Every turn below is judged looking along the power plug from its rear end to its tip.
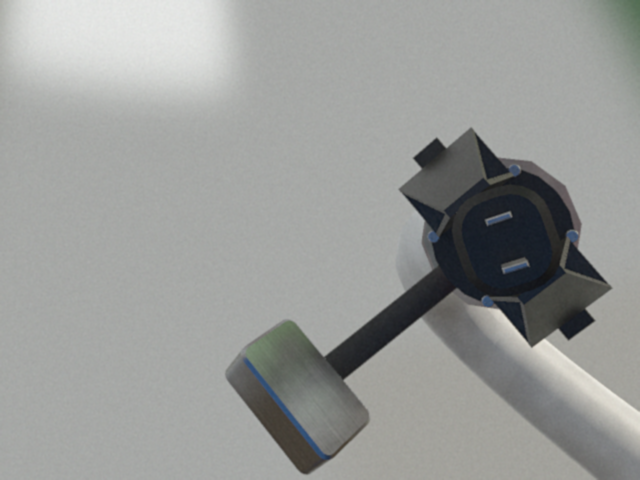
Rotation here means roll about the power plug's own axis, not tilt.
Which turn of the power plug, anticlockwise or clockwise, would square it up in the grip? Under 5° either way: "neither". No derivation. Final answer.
clockwise
